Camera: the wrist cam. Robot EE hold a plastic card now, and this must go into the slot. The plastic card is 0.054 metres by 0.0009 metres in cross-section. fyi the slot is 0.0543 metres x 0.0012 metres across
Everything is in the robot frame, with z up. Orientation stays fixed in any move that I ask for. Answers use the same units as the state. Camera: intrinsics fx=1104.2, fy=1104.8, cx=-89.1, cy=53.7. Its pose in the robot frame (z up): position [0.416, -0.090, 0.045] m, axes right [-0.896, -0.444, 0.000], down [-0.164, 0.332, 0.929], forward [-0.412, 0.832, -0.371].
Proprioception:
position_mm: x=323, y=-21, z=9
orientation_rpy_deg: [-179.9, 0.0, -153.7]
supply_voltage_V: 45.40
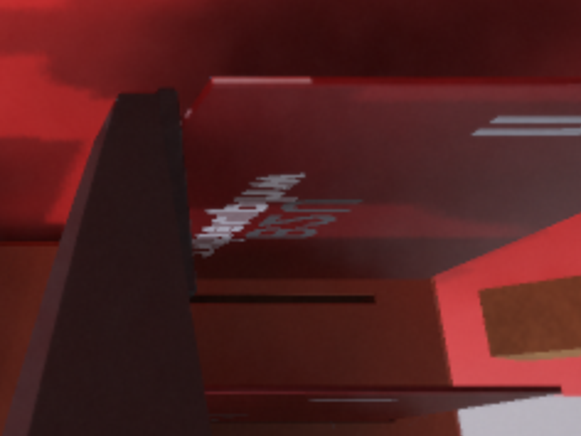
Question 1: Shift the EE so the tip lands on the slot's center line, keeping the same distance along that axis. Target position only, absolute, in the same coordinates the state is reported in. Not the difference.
x=323, y=-21, z=9
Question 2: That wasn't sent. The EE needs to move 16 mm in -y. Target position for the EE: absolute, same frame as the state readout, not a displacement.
x=323, y=-37, z=9
